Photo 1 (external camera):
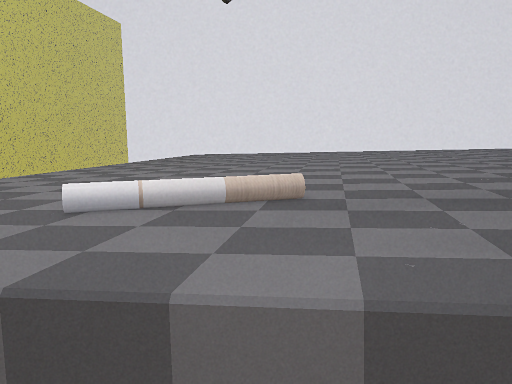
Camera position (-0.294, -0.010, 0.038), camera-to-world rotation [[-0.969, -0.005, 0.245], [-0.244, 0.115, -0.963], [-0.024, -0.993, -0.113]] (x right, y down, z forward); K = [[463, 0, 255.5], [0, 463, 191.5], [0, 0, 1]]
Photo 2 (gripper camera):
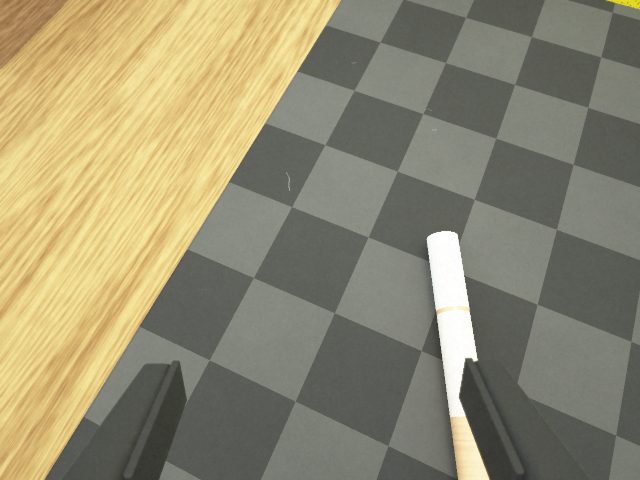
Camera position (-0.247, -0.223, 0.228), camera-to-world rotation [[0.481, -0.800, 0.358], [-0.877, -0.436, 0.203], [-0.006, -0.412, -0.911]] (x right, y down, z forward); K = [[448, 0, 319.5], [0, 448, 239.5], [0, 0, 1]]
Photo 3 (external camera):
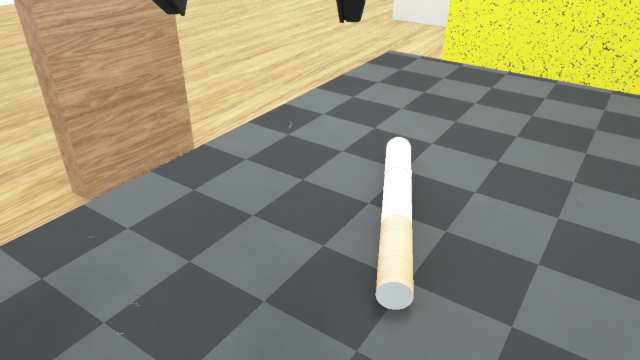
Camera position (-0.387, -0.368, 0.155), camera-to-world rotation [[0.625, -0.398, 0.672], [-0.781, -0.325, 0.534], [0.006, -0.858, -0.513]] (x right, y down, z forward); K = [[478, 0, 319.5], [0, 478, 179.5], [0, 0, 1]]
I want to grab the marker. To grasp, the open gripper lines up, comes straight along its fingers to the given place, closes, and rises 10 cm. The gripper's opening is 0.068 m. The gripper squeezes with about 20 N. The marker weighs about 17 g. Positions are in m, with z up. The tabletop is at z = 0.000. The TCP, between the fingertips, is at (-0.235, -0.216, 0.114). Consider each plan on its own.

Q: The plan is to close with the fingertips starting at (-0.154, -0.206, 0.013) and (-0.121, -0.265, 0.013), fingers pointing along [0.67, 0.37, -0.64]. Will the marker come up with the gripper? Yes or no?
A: Yes

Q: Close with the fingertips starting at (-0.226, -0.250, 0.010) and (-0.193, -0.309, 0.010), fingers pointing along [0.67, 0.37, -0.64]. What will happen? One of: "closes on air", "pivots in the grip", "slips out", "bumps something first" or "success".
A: success

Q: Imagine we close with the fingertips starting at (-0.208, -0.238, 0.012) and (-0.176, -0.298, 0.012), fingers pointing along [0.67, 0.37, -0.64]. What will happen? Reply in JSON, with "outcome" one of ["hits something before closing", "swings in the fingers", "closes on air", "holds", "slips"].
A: {"outcome": "holds"}

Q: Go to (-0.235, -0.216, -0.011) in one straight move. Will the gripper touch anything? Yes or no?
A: Yes

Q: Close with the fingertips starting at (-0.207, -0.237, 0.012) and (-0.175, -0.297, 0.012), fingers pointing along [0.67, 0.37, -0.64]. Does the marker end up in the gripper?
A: Yes

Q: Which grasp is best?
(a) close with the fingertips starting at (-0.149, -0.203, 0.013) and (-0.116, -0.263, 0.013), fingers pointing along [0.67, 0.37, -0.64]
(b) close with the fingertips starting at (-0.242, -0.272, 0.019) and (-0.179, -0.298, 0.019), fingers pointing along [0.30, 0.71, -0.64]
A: (a)

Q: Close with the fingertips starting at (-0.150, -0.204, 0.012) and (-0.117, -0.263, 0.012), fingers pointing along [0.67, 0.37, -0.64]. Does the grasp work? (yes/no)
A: yes

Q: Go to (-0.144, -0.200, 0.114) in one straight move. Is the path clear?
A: Yes

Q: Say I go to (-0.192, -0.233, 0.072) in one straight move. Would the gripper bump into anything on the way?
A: No.
